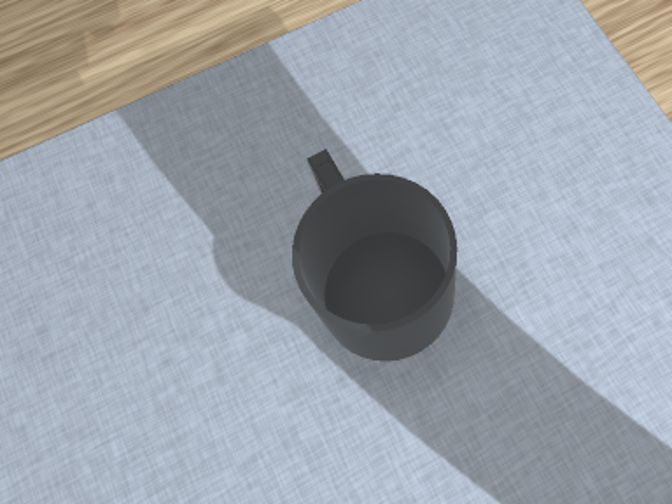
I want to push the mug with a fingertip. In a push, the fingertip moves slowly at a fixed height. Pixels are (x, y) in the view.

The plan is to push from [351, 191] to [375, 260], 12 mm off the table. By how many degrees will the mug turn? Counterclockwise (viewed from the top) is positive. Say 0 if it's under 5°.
0
